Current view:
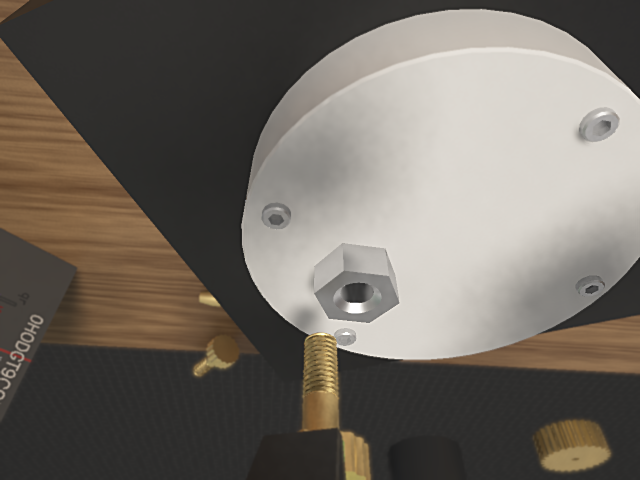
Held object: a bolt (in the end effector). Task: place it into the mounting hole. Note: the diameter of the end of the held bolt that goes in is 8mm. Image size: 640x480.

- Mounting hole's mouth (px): [357, 298]
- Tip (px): [320, 341]
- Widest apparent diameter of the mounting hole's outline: 34 px
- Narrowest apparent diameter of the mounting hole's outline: 21 px
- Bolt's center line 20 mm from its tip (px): [320, 421]
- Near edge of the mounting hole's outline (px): [357, 287]
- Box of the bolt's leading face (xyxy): [304, 331, 336, 350]
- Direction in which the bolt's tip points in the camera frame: [0.00, -0.70, 0.71]
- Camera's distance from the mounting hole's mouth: 12.0 cm
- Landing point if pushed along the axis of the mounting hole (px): [320, 306]
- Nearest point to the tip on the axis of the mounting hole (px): [359, 333]
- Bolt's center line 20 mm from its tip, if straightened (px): [320, 421]
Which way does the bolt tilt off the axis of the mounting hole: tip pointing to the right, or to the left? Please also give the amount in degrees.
0 deg
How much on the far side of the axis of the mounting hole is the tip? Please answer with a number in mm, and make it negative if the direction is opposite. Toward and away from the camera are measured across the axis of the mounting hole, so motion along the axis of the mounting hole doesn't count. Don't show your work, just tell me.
3
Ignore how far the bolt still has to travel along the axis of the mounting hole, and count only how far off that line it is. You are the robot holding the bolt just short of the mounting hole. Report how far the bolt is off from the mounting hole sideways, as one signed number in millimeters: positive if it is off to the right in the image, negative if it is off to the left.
-9 mm
